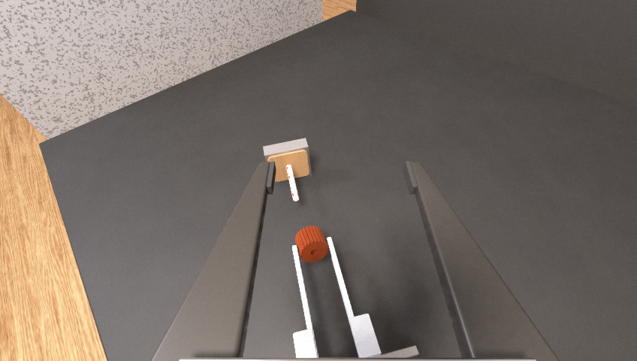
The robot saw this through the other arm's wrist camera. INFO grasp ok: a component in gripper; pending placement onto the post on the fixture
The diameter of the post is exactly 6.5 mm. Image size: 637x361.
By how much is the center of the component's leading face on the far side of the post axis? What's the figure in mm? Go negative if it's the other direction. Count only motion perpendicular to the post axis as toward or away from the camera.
-0.4

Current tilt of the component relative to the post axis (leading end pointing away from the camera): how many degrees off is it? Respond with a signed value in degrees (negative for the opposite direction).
14

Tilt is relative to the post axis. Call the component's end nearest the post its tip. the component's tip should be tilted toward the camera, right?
yes

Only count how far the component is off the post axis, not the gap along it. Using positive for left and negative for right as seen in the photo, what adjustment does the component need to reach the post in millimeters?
+4.2 mm

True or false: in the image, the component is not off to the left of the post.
True

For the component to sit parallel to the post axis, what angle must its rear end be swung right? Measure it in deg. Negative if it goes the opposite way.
-5

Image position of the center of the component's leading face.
(308, 236)

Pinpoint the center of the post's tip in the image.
(296, 199)

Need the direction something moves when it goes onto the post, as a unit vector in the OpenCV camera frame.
[-0.22, -0.73, 0.64]

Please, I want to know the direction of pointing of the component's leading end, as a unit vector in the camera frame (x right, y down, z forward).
[-0.28, -0.52, 0.80]

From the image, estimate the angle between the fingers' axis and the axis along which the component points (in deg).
15

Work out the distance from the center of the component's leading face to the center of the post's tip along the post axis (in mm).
48.1

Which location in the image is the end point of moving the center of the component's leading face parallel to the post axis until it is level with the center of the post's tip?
(299, 198)
